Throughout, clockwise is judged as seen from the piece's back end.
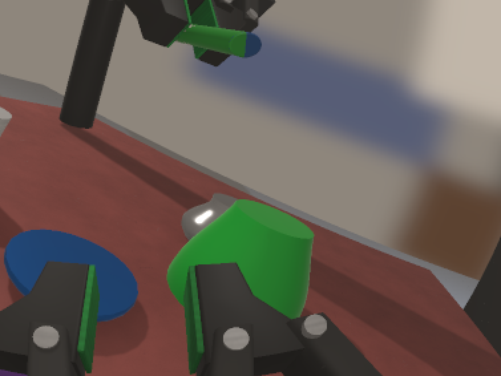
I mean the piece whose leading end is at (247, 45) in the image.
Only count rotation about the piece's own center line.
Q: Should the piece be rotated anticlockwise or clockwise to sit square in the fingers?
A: Anticlockwise
